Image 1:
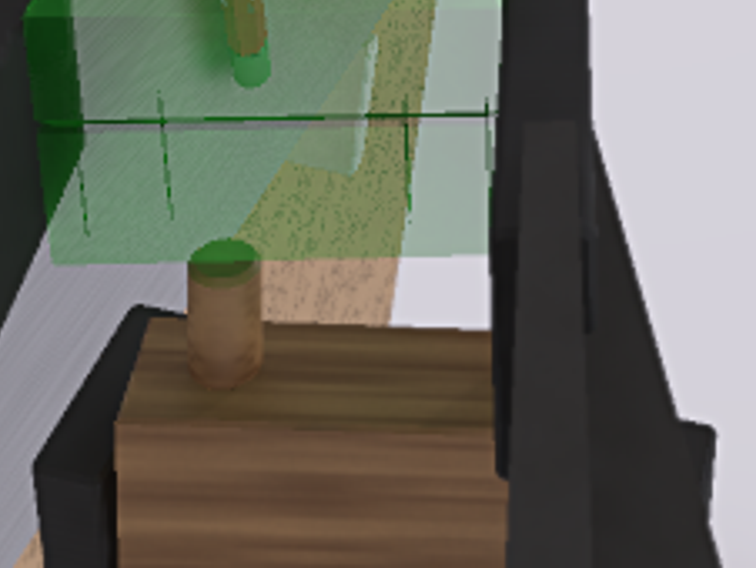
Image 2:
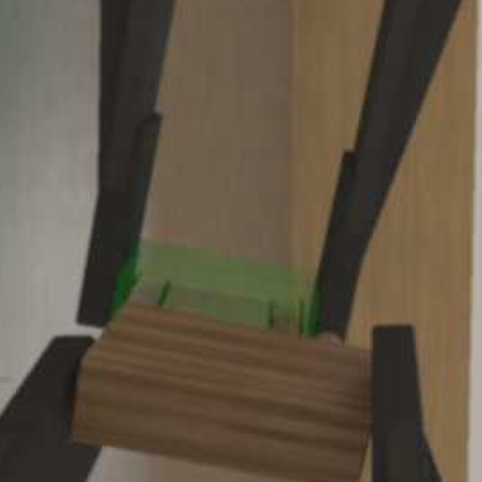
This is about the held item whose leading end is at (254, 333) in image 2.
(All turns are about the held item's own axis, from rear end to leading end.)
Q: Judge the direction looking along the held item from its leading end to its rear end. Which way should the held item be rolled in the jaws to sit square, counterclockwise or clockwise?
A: clockwise

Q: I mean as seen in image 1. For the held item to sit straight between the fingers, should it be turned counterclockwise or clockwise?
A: clockwise

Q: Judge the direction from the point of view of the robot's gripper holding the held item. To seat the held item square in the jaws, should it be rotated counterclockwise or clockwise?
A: counterclockwise

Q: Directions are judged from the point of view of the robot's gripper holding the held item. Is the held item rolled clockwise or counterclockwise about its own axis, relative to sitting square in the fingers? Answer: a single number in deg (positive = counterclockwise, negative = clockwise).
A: -13.7
